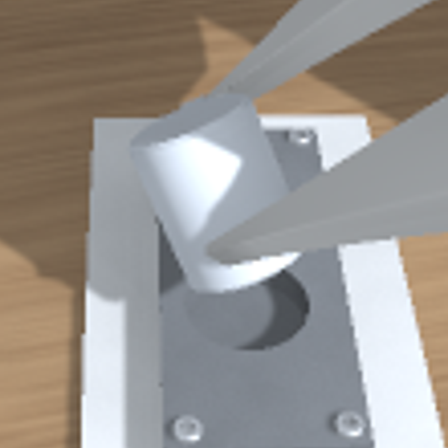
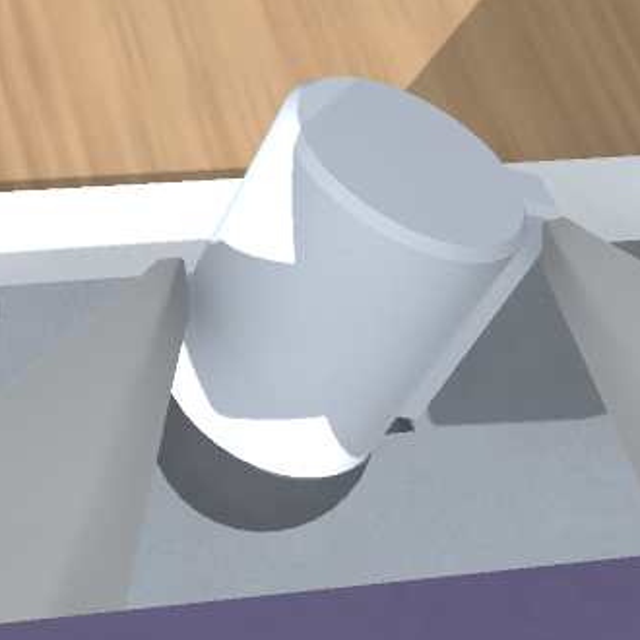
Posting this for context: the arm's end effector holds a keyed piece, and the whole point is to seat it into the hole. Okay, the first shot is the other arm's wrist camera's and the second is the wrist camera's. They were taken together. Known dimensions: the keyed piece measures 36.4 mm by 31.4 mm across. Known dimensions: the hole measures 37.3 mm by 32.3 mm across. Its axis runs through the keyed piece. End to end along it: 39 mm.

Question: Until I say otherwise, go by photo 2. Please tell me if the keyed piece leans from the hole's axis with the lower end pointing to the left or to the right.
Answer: Left
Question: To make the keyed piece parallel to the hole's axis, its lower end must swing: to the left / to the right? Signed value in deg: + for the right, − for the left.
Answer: 12.8
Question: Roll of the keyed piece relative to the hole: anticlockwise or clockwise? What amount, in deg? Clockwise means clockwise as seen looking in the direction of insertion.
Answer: 1.3 degrees clockwise
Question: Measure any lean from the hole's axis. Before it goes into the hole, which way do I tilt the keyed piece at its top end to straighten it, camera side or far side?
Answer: Camera side
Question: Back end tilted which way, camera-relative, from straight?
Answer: Away from the camera.
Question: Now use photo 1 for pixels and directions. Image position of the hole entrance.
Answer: [246, 302]
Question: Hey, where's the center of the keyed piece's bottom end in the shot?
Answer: [249, 262]
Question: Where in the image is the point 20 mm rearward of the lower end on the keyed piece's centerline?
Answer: [218, 190]
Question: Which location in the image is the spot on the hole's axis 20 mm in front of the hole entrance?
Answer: [250, 246]
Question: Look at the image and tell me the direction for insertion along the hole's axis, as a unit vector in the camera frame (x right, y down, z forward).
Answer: [-0.04, 0.64, 0.77]
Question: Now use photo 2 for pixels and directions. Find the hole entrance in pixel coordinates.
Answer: [264, 414]
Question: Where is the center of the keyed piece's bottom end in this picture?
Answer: [270, 382]
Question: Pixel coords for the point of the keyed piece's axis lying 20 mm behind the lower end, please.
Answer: [338, 275]
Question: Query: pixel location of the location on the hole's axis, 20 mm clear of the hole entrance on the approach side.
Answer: [276, 371]
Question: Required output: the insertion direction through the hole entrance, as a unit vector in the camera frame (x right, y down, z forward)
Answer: [-0.15, 0.45, 0.88]
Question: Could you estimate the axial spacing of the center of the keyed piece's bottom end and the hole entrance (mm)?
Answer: 14.9
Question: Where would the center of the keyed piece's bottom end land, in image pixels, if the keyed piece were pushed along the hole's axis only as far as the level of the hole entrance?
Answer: [261, 413]
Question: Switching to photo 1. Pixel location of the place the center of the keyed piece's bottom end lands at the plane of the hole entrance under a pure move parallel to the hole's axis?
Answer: [246, 303]
